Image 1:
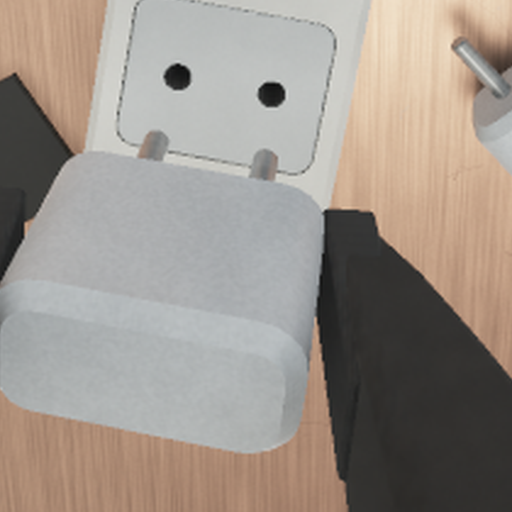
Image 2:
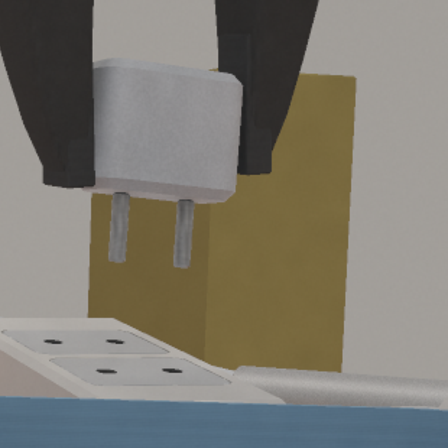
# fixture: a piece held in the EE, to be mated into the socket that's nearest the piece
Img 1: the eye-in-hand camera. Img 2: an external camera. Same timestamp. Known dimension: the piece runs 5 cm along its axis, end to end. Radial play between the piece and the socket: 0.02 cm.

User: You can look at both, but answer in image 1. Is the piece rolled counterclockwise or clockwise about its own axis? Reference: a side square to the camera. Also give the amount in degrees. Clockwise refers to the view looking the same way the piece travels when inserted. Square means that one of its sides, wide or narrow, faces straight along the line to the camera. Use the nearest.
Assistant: counterclockwise, 9 degrees
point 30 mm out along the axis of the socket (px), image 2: (150, 257)
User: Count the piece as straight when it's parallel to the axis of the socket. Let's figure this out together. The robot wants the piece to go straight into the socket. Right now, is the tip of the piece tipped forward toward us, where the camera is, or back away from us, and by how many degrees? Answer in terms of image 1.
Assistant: Forward toward us, 10 degrees.
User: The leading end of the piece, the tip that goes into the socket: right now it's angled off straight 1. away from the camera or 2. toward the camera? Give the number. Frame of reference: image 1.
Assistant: 2
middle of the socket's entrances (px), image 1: (224, 85)
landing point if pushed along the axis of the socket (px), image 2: (139, 370)
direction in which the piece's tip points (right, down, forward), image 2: [-0.07, 1.00, 0.06]
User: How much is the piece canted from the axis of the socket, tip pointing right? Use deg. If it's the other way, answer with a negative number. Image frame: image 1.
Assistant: 3
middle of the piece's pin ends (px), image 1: (211, 148)
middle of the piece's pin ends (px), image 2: (149, 264)
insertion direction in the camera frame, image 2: [-0.08, 0.97, 0.25]
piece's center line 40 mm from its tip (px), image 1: (157, 324)
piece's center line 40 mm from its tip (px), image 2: (160, 107)
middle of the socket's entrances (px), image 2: (139, 371)
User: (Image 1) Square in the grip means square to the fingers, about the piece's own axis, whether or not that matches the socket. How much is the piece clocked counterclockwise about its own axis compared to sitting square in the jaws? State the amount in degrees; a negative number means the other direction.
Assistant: -1
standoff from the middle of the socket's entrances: 28 mm
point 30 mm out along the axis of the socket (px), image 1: (210, 153)
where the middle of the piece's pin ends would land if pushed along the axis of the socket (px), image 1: (224, 86)
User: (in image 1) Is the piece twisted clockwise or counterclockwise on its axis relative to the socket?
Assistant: counterclockwise
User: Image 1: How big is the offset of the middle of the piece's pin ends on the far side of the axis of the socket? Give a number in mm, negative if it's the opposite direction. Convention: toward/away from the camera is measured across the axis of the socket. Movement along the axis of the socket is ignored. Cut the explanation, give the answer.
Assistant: 0
